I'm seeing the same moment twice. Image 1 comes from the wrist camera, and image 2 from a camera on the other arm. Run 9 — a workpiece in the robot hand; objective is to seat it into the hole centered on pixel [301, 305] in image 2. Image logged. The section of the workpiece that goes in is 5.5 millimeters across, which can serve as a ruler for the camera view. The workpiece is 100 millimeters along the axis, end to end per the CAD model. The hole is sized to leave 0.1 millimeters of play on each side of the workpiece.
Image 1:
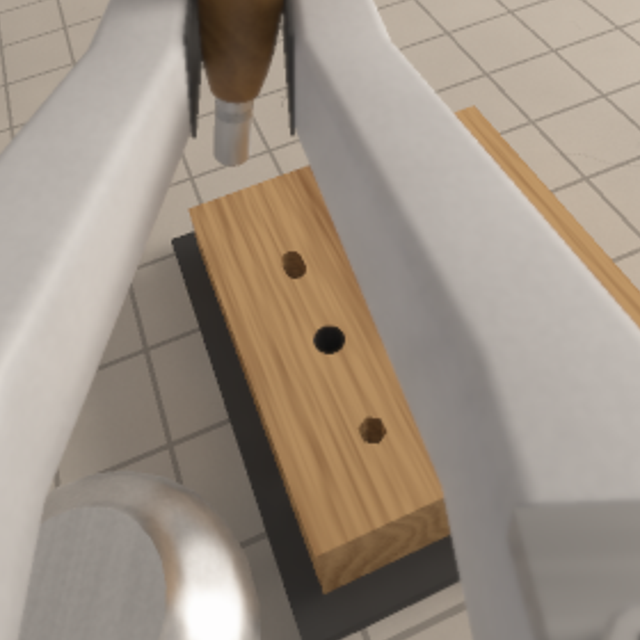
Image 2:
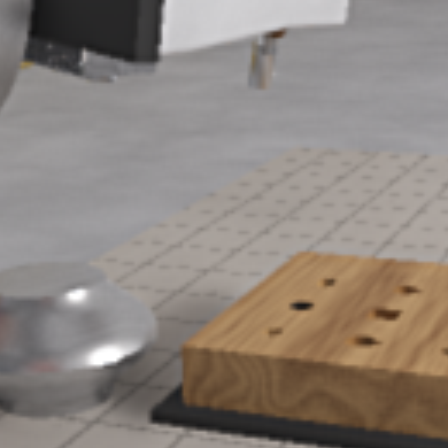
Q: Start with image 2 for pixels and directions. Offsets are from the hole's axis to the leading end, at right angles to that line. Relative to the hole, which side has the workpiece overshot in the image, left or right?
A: Left
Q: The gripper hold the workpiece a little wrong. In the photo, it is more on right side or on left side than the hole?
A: Left side
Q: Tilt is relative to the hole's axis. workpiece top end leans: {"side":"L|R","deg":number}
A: {"side":"R","deg":11}
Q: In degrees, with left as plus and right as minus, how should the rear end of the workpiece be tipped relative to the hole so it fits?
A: +11°
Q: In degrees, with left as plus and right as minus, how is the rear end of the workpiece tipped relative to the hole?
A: -11°
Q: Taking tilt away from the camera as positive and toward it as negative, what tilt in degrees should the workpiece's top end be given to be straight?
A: +5°
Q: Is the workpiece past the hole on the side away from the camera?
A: Yes
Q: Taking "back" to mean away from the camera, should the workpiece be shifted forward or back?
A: forward
